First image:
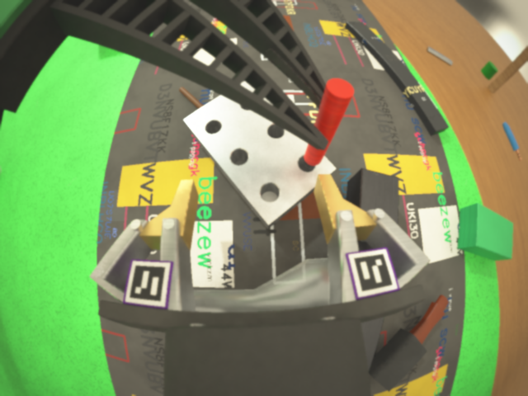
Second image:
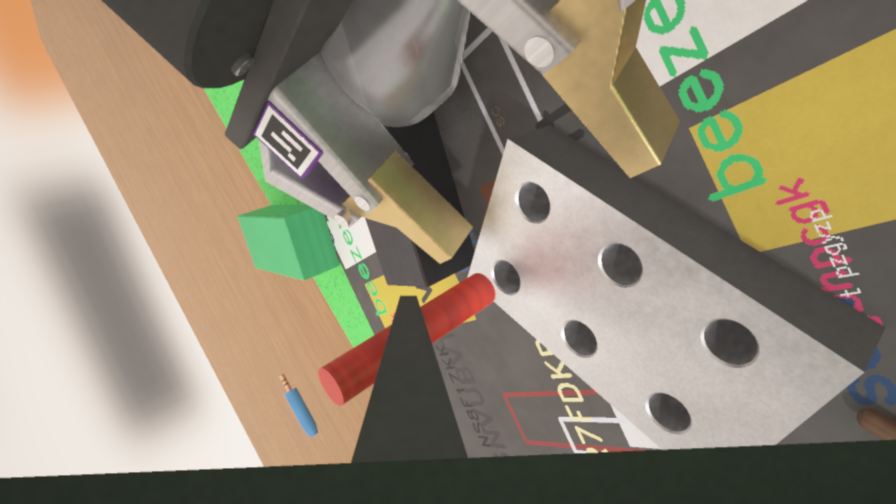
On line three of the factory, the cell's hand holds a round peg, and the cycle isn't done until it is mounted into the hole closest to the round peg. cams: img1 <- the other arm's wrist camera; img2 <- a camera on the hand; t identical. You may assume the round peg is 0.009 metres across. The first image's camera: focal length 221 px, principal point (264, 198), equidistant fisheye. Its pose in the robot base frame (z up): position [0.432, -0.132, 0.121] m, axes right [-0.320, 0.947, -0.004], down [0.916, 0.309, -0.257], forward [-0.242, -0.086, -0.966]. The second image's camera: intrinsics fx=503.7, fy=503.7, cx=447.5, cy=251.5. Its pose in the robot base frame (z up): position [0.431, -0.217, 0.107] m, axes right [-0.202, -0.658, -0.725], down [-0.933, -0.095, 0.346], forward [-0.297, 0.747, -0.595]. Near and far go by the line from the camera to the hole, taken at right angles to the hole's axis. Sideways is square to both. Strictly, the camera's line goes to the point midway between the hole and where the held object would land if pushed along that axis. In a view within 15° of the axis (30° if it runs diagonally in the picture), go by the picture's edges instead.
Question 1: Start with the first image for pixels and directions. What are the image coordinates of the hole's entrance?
(307, 163)
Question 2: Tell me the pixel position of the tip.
(313, 157)
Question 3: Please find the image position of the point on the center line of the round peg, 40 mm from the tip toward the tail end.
(334, 103)
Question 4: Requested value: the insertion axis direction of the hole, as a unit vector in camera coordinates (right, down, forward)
[0.00, 0.26, 0.97]
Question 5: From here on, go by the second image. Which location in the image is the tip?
(482, 288)
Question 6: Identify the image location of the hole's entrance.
(505, 277)
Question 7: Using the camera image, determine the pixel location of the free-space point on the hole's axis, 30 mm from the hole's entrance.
(422, 325)
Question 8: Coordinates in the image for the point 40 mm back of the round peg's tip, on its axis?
(361, 367)
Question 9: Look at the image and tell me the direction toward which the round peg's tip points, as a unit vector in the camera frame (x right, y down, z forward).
[0.70, -0.39, 0.60]
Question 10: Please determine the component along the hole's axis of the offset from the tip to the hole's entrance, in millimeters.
7 mm
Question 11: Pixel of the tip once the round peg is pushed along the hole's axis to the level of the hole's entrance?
(501, 277)
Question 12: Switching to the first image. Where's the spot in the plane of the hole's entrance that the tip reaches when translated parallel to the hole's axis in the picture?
(310, 163)
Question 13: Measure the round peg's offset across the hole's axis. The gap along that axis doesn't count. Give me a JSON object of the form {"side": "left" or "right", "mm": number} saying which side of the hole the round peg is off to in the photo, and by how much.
{"side": "right", "mm": 2}
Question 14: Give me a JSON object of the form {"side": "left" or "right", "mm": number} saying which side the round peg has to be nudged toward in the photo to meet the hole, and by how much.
{"side": "left", "mm": 2}
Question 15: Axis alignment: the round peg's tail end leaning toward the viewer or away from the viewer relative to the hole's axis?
away
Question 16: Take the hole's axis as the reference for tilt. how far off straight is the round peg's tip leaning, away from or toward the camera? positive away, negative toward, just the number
-2°
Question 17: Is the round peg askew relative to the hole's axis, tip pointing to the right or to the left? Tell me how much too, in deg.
right, 1°
